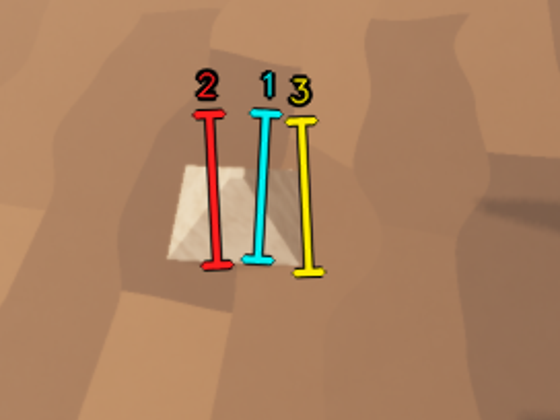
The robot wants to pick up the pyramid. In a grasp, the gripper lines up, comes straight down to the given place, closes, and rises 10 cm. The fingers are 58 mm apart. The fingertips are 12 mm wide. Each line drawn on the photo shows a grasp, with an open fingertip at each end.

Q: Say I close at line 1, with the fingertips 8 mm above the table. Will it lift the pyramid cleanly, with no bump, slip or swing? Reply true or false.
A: false
